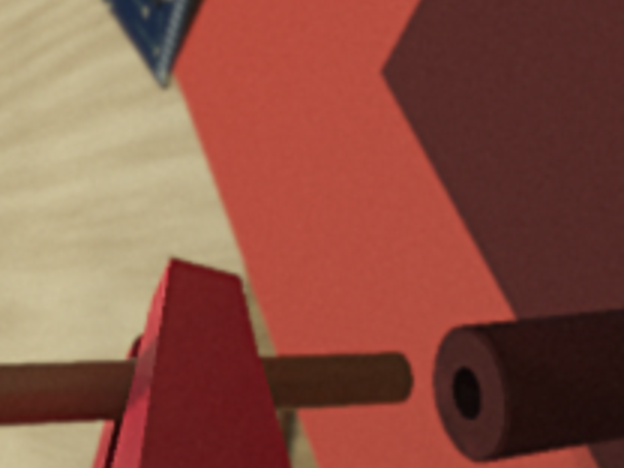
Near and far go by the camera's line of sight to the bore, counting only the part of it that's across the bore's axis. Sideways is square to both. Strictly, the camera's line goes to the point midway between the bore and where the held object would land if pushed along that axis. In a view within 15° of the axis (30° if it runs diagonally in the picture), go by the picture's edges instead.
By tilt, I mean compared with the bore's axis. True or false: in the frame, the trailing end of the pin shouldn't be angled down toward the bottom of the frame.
False

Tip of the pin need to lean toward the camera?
Yes

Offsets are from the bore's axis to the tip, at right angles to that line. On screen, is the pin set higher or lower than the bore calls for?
higher

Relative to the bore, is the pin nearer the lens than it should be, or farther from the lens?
Nearer
